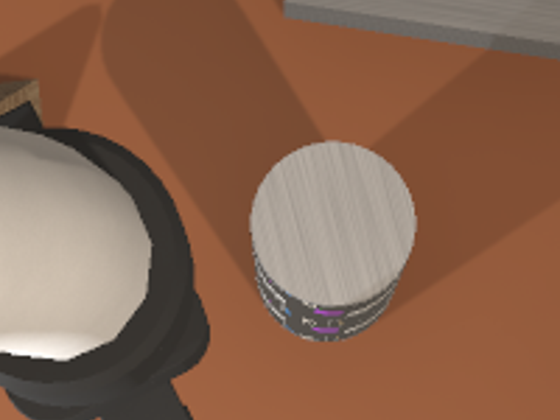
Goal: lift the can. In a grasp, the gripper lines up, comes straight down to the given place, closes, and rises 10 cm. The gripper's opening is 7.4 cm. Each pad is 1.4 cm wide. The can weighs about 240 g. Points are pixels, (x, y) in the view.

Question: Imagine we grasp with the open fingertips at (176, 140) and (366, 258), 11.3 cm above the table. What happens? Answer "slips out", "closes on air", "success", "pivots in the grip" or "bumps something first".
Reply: bumps something first
